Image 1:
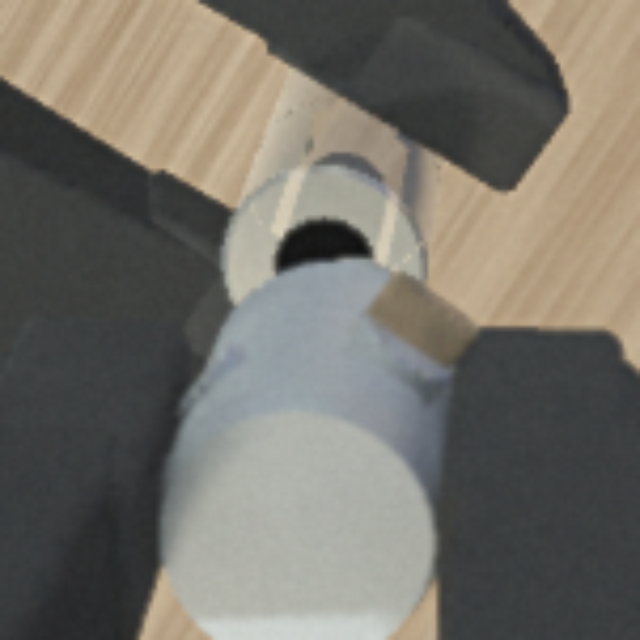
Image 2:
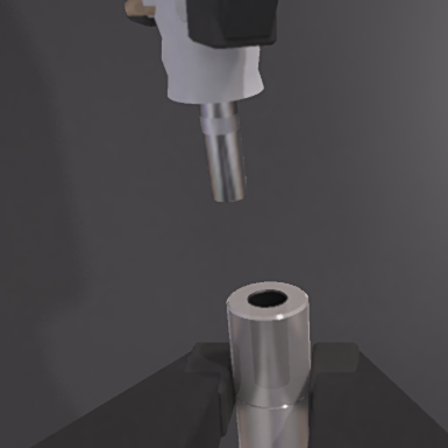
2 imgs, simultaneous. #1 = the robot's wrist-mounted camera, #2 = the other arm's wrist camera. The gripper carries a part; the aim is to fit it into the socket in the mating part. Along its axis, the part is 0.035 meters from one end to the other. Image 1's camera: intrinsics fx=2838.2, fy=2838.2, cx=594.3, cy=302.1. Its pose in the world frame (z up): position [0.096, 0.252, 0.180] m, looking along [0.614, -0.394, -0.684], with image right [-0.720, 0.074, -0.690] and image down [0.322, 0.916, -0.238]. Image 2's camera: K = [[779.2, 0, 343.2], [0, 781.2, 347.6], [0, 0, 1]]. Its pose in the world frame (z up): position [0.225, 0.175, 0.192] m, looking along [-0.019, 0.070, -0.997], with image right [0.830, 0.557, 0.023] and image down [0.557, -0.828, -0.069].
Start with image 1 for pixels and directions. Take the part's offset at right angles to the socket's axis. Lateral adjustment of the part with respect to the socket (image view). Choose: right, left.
Left

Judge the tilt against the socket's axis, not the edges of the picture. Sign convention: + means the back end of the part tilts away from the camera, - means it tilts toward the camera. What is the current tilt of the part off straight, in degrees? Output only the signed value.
-3

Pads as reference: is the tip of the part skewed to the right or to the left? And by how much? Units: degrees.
0 degrees

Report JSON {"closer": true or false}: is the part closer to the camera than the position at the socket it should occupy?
{"closer": true}

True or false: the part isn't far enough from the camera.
True
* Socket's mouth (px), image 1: (324, 266)
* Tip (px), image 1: (358, 301)
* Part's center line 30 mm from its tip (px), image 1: (308, 497)
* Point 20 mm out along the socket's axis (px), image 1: (292, 388)
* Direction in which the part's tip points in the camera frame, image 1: [-0.01, -0.28, 0.96]
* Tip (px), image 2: (229, 195)
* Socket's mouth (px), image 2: (267, 298)
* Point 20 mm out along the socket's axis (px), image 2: (259, 165)
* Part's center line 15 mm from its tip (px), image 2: (215, 84)
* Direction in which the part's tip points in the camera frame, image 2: [0.05, 0.85, 0.53]
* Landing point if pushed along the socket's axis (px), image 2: (237, 296)
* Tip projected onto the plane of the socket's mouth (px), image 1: (377, 213)

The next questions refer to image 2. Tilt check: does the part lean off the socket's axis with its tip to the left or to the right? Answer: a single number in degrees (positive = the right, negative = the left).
3

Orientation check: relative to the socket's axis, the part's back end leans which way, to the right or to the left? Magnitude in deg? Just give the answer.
Left, 3 degrees
